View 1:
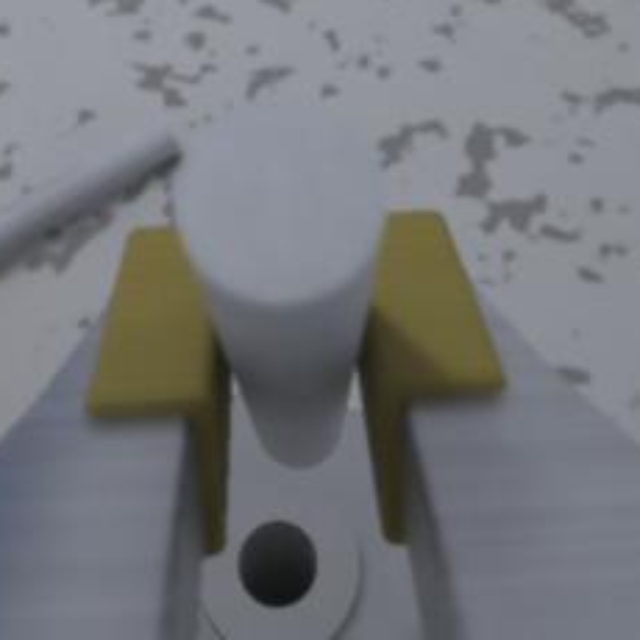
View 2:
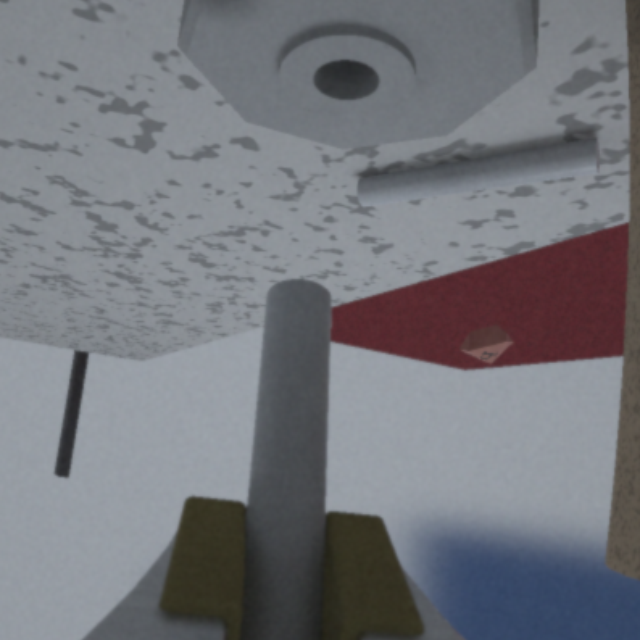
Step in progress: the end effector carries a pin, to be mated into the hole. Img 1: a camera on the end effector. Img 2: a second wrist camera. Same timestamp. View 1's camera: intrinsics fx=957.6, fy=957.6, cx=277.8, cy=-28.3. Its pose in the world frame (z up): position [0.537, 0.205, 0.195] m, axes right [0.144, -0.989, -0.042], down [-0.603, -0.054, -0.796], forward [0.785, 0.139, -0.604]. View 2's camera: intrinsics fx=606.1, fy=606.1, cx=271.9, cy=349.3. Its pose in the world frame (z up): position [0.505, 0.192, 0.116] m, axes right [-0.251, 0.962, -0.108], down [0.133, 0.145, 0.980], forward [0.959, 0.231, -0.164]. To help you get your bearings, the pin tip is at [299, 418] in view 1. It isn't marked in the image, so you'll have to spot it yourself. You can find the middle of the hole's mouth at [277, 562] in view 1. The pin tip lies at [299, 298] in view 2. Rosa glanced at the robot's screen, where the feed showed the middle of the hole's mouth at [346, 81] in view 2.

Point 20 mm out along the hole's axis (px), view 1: [270, 492]
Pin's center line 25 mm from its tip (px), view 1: [295, 378]
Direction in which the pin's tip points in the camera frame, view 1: [0.03, 0.54, 0.84]
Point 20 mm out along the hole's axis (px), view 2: [334, 198]
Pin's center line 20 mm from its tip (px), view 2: [291, 421]
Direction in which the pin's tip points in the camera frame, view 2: [0.07, -0.86, 0.50]
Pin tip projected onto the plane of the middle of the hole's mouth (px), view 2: [322, 78]
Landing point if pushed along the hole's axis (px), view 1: [306, 560]
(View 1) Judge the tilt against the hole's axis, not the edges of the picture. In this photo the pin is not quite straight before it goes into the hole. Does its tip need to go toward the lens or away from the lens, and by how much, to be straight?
Toward the lens, 20°
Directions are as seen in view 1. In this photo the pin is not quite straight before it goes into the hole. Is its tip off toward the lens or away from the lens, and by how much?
Away from the lens, 20°
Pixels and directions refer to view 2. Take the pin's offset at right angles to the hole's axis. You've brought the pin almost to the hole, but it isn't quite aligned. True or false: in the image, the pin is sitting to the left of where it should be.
True
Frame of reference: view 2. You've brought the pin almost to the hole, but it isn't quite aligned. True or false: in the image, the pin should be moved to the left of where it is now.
False
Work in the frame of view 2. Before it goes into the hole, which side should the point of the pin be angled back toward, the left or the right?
It should be angled back toward the right.
